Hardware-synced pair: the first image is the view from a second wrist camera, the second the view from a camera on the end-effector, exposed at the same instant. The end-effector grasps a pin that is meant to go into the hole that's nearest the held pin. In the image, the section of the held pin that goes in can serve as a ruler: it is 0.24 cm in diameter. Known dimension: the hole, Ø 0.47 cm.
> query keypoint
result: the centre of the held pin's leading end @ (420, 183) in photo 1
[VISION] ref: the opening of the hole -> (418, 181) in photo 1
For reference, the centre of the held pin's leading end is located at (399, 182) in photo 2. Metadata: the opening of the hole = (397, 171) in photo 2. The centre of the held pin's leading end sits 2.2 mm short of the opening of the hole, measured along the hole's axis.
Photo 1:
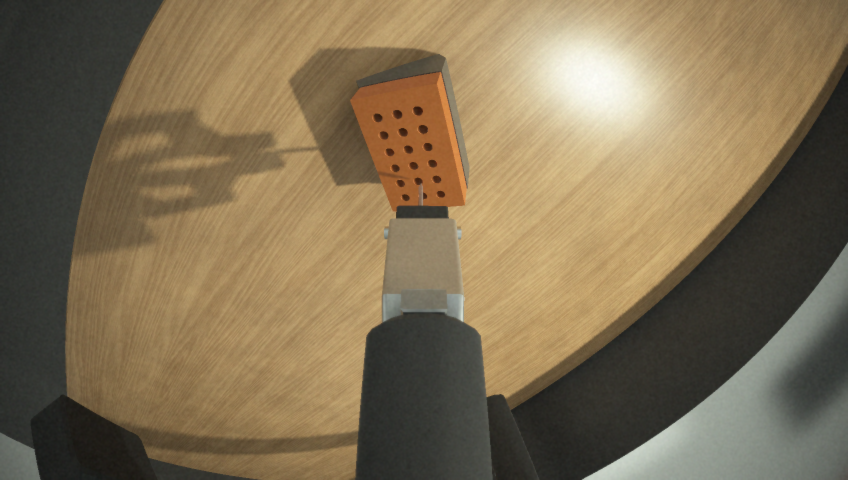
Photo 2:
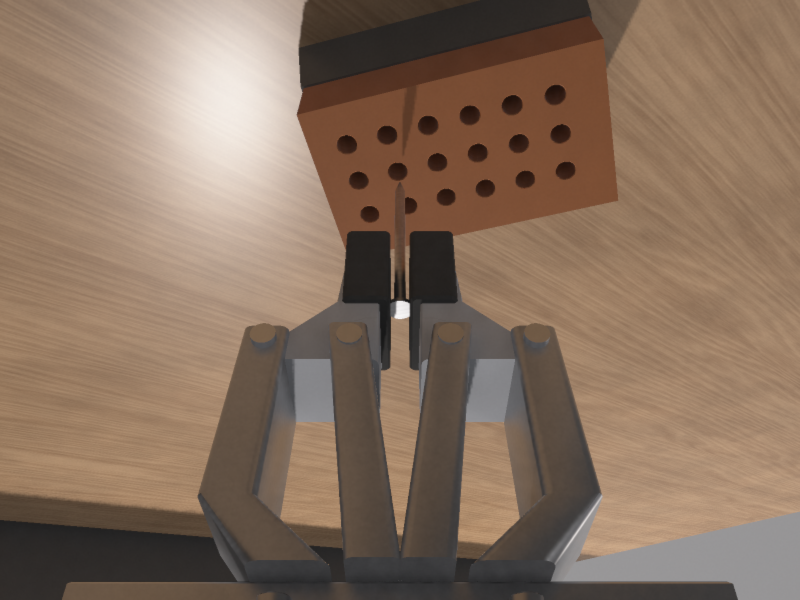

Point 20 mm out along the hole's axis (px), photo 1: (411, 206)
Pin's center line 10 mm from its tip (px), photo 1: (420, 196)
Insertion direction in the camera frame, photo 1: [0.15, -0.72, 0.68]
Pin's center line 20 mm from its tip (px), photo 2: (399, 238)
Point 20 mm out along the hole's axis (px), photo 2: (397, 215)
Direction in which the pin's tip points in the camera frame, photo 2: [0.00, -0.72, 0.69]
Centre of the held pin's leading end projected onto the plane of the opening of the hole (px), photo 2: (400, 178)
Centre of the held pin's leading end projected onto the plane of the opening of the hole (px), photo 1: (421, 181)

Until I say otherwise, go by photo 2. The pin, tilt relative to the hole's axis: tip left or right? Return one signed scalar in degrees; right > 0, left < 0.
0

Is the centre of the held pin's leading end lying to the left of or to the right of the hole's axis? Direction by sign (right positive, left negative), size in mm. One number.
1

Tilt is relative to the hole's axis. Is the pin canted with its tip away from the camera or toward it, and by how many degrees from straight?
Tip toward the camera, 9°

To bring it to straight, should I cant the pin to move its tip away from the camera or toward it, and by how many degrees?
Tip away from the camera, 9°

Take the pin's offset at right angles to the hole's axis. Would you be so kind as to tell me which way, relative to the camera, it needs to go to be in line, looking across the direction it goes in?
Toward the camera

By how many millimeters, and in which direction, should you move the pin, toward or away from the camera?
2 mm toward the camera

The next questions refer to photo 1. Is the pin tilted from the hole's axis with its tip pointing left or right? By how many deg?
Left, 9 degrees

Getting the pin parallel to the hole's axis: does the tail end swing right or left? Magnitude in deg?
Left, 9 degrees

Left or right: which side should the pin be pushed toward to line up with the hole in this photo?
left

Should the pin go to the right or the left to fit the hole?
It should go to the left.
